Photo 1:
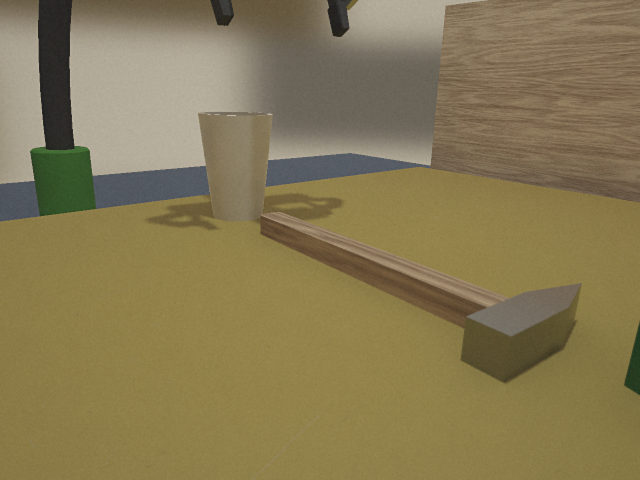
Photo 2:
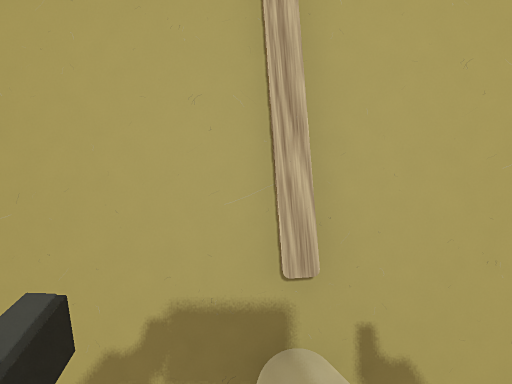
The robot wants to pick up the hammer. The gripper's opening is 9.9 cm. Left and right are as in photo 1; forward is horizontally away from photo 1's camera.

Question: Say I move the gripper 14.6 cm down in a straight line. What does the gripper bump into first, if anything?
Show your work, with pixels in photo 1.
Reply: Path of the gripper's tip: (287, 26) to (286, 200)
Height above the table: 17.6 cm to 3.0 cm
After 14.0 cm, the body of the gripper hits the cup at (254, 115).
Answer: The cup
